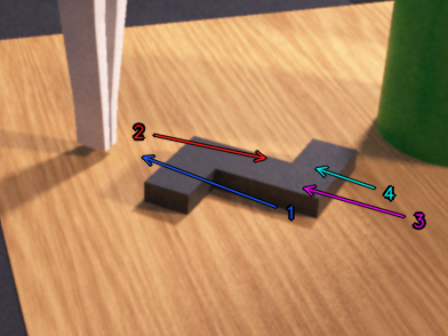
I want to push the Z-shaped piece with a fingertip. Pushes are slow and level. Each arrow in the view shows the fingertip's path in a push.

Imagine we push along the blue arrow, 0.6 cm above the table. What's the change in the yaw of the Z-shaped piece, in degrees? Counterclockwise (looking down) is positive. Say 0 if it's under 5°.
-35
